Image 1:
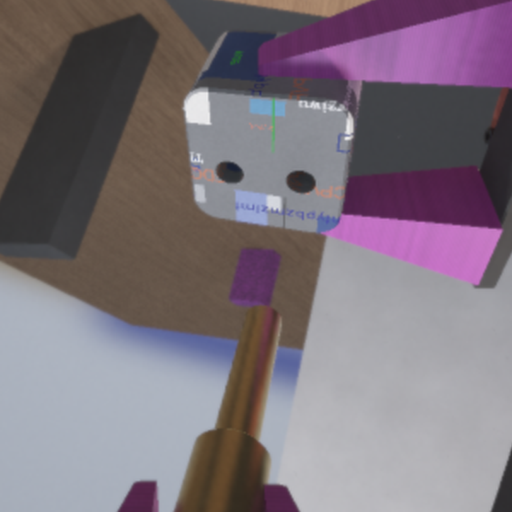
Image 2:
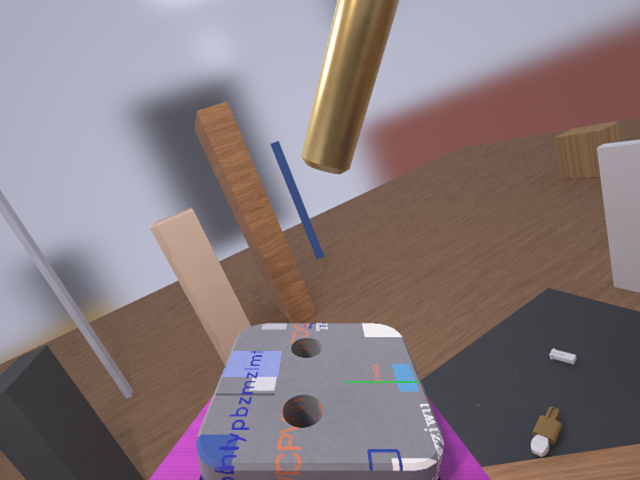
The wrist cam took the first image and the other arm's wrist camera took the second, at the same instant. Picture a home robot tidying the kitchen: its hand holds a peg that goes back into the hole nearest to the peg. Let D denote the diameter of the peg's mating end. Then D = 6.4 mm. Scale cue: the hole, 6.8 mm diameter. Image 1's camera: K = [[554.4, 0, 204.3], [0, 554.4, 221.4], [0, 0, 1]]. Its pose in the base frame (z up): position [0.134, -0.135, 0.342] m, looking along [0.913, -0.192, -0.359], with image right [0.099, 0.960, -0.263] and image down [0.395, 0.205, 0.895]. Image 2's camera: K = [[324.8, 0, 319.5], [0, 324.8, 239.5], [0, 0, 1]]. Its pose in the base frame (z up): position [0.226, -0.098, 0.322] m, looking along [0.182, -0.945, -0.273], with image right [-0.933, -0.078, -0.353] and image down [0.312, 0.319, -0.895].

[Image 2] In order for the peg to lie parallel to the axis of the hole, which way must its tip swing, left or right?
Right
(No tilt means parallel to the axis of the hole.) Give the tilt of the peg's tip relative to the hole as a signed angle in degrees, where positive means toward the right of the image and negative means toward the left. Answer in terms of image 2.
-15°
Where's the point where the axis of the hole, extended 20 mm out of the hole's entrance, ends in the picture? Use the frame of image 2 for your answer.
(300, 305)
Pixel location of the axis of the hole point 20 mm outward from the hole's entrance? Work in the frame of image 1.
(284, 246)
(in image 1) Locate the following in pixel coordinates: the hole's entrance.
(300, 182)
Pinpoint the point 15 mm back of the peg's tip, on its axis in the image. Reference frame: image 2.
(358, 37)
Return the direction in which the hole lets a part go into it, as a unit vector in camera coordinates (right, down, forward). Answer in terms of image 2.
[0.00, 0.95, 0.32]
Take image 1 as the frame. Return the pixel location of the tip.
(264, 316)
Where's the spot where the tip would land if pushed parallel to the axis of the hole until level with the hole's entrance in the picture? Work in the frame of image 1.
(301, 170)
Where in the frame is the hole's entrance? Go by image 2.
(302, 410)
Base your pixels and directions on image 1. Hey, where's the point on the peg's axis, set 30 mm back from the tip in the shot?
(229, 466)
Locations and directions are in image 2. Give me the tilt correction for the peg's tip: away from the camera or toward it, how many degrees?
Toward the camera, 4°
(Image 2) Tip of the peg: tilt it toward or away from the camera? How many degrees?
Toward, 4°
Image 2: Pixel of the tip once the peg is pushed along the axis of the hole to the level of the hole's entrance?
(322, 410)
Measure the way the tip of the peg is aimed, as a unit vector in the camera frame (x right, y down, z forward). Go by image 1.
[0.24, -0.50, 0.83]
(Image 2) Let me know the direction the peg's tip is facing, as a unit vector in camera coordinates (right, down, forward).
[-0.25, 0.90, 0.36]
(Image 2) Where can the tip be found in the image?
(323, 168)
